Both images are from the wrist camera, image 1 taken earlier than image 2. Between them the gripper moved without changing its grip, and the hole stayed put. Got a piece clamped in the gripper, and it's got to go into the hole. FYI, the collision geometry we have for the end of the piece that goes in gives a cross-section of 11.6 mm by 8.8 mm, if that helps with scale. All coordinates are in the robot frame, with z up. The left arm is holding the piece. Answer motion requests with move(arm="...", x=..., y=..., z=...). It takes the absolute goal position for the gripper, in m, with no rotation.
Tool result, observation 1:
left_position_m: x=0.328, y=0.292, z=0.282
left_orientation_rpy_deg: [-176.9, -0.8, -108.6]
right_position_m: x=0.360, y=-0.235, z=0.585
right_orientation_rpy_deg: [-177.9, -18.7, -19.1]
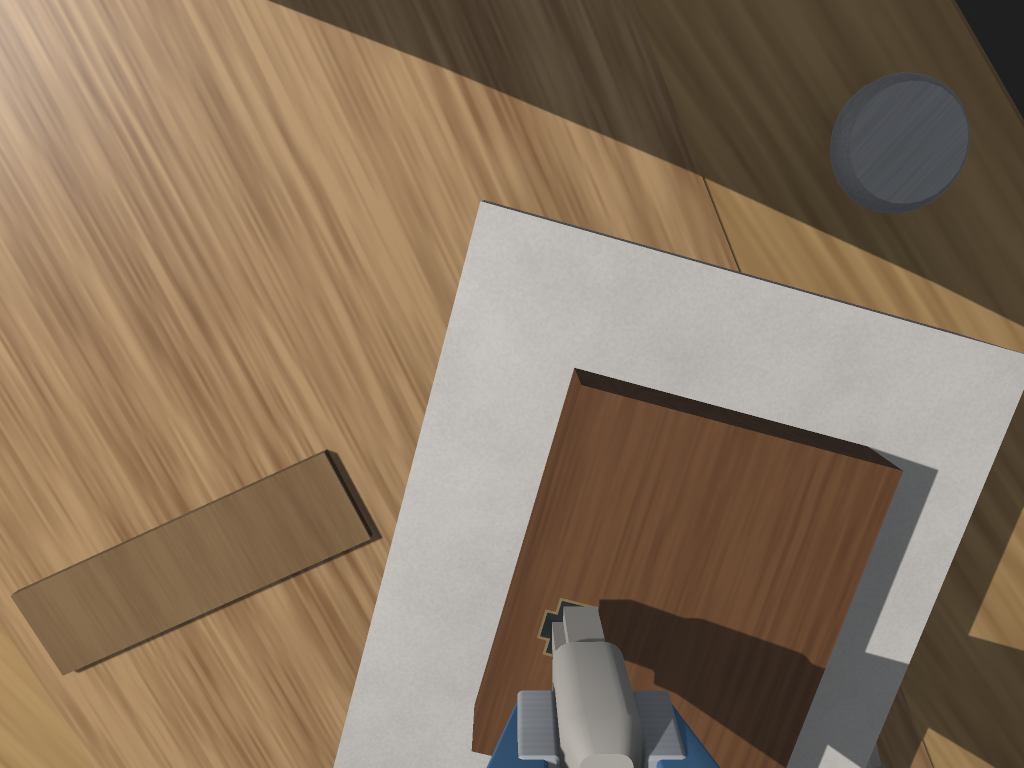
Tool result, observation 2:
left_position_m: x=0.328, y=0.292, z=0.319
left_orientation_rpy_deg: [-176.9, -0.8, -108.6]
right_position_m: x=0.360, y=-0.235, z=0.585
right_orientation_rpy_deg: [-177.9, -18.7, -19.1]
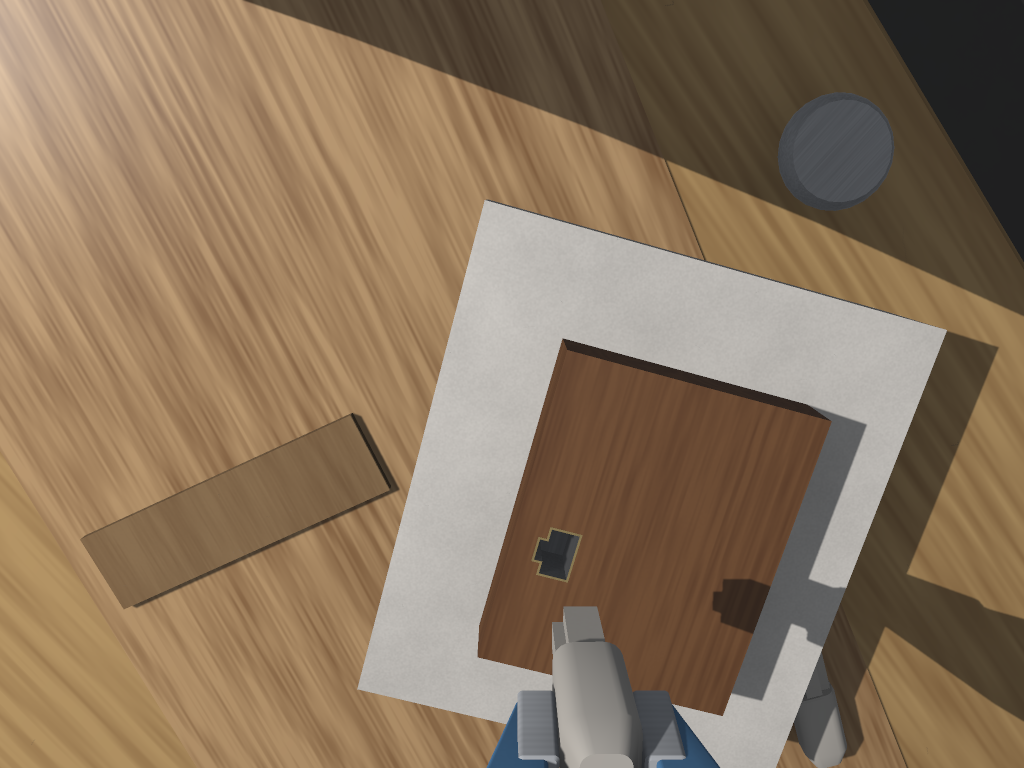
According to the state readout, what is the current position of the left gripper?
x=0.328, y=0.292, z=0.319
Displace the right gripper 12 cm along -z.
move(arm="right", x=0.360, y=-0.235, z=0.465)
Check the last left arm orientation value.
[-176.9, -0.8, -108.6]
